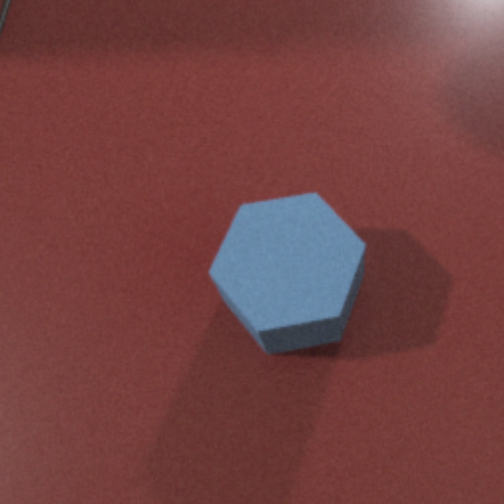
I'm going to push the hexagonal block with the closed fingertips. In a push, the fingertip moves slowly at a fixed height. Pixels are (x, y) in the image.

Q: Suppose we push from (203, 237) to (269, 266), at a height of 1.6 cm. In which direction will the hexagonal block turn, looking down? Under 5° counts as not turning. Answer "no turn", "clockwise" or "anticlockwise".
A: no turn
